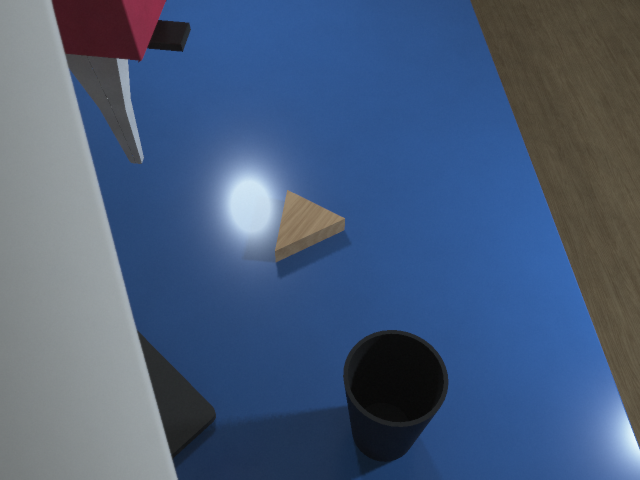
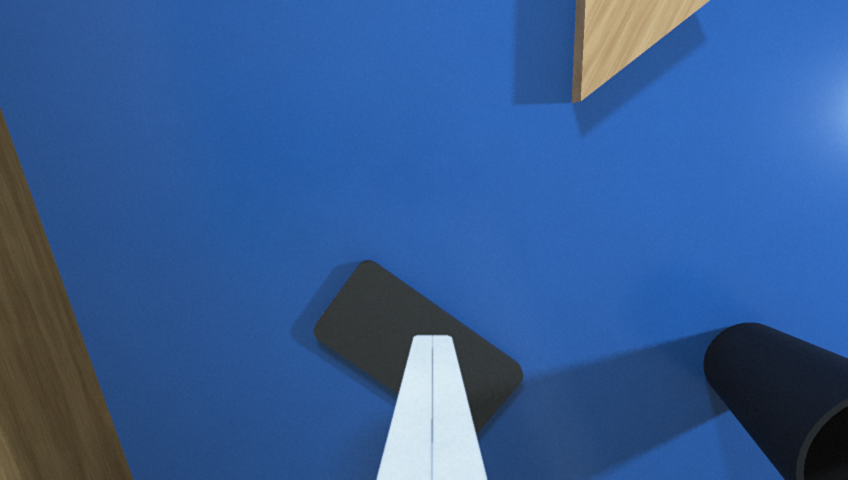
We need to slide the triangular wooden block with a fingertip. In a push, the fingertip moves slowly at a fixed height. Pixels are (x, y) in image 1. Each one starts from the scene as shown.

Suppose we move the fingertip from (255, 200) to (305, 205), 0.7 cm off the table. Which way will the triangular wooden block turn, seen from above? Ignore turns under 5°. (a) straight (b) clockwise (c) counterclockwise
b

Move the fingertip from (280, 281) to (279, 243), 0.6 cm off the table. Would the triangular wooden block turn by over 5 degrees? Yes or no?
Yes

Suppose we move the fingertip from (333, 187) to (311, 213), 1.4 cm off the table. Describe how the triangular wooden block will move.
It slides along with almost no turn.

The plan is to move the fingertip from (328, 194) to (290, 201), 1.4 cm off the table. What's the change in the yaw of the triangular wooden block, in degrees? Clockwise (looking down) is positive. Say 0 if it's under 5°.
-17

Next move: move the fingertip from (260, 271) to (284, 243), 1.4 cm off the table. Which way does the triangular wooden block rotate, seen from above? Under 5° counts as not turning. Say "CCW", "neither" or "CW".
neither

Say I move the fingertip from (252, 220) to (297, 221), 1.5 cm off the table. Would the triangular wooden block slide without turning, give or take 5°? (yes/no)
yes
